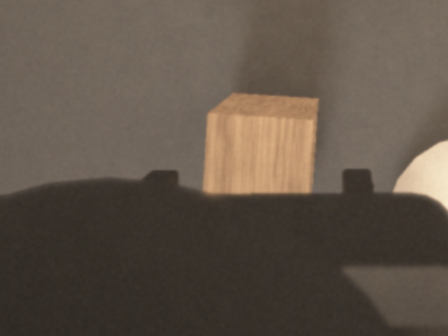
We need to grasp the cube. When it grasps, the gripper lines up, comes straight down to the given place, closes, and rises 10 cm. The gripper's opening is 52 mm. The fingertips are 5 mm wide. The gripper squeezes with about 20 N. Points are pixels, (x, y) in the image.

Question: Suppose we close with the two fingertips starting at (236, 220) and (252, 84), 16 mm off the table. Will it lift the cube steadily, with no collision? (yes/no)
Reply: yes
